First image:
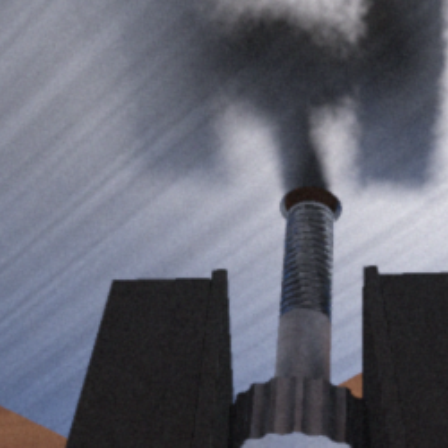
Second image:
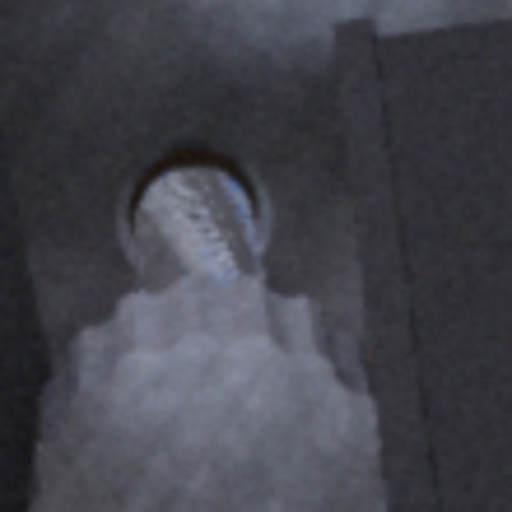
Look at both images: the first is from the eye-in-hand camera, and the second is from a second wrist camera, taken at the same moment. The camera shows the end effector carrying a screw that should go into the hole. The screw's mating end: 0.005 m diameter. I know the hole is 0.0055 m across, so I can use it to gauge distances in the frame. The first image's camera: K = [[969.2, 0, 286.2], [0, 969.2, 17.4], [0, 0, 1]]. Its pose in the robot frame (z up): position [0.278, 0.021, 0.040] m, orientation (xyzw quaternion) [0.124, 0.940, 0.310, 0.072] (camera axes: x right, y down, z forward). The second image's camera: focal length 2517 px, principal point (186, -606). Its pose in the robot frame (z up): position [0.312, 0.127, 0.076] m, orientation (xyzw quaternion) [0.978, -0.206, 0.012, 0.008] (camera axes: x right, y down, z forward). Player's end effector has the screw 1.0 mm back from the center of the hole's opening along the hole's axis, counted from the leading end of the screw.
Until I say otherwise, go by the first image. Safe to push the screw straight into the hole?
Yes. It's lined up and straight, so push it straight in.
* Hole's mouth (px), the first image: (310, 208)
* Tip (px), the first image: (310, 216)
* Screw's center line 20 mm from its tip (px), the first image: (301, 395)
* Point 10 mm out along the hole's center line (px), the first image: (306, 288)
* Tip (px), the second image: (194, 223)
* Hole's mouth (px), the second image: (194, 217)
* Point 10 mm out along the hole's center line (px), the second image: (202, 307)
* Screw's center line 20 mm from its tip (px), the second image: (212, 431)
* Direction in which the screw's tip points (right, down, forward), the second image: [-0.03, -0.01, 1.00]
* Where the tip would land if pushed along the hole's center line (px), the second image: (194, 214)
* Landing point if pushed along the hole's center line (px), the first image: (310, 208)
